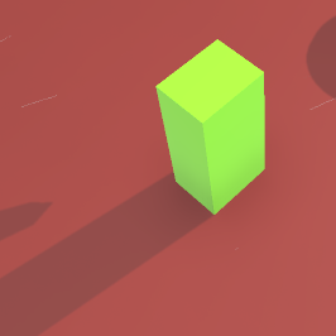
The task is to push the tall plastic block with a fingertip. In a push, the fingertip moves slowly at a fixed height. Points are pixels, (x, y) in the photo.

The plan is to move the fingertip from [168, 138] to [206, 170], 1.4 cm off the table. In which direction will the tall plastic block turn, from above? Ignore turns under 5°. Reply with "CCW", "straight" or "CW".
CCW
